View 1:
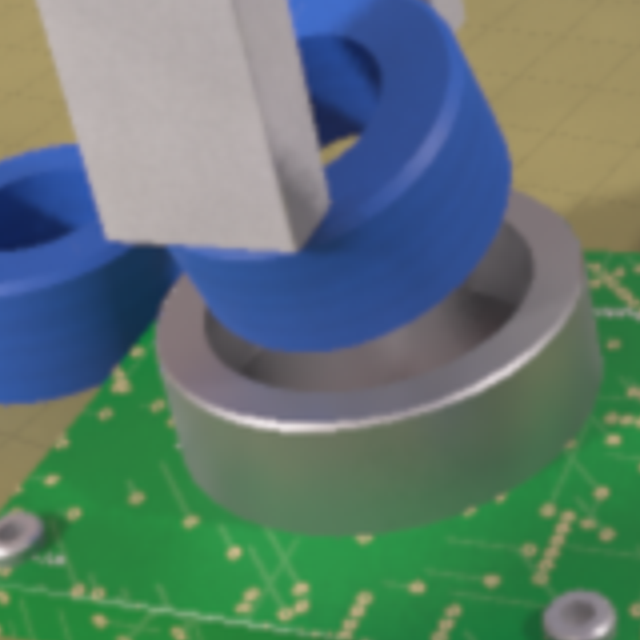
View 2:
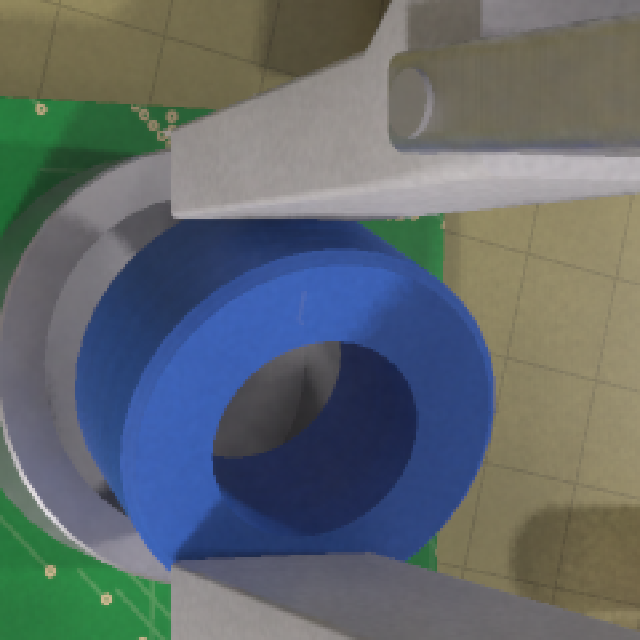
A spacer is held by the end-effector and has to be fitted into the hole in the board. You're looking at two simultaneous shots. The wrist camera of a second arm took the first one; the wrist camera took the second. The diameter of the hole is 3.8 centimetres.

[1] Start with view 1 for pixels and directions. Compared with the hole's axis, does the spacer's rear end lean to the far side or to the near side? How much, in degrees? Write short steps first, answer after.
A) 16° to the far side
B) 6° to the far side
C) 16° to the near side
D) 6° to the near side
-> If it were straight, the spacer would be seen about 61° from end-on
It's seen about 45° from end-on
Its rear end leans 61 - 45 = 16° to the near side, so its leading end points to the far side
Answer: C
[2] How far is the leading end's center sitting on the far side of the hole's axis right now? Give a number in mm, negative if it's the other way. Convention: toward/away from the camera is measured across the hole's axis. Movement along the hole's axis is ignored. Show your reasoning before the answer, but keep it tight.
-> View 1: leading end at [350, 206], hole at [368, 287]
View 2: leading end at [248, 369], hole at [206, 365]
Let g be the gap along the axis, d the offset away from view 1's camera, and s the offset to the right in view 1
s ≈ 0.0 mm
In view 1 it looks 9.0 mm out along the axis: 0.85 g + 0.53 d = 9.0
In view 2 it looks 0.0 mm across the axis (down is positive): -0.83 d - 0.56 s = 0.0
Solving: g = 10.6 mm, d = 0.0 mm
Answer: 0.0
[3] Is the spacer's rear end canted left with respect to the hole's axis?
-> Yes
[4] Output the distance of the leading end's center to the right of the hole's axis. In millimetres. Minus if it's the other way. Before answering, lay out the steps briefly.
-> Leading end at [350, 206], hole at [368, 287]
Gap along the axis ≈ 10.6 mm
Pushed straight in, it lands at [368, 287]
Its miss has a component of 0.2 px left
Scale that way ≈ 8.87 px/mm
Offset = 0.2 / 8.87 = 0.0 mm
Answer: 0.0
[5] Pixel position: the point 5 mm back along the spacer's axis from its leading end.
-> [334, 178]
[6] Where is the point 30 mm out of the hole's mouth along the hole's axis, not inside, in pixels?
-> [317, 50]
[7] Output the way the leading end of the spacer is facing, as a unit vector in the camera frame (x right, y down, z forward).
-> [0.34, 0.73, 0.59]
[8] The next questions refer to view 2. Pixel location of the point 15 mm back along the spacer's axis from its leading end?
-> [306, 431]
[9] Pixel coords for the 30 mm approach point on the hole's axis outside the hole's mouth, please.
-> [343, 378]
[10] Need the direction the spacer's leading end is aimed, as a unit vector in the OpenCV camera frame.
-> [-0.18, -0.36, 0.92]
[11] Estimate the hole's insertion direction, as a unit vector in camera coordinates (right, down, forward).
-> [-0.26, 0.00, 0.97]
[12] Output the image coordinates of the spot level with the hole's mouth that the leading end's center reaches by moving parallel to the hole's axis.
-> [206, 365]
